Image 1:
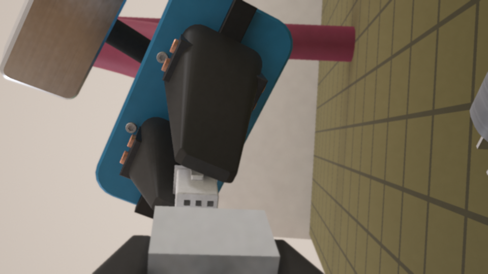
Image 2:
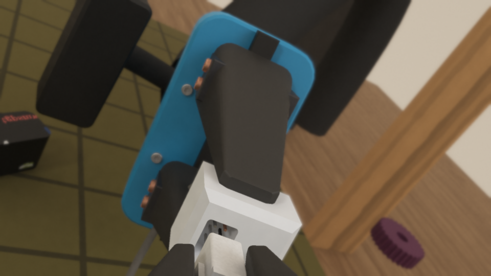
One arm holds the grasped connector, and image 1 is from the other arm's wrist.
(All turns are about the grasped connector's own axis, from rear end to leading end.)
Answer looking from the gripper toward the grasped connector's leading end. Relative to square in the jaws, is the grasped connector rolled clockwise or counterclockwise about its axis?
Clockwise

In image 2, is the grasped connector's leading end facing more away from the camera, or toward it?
Away

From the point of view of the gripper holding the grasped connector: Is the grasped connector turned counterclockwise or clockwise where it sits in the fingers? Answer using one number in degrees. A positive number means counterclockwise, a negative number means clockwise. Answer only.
-20
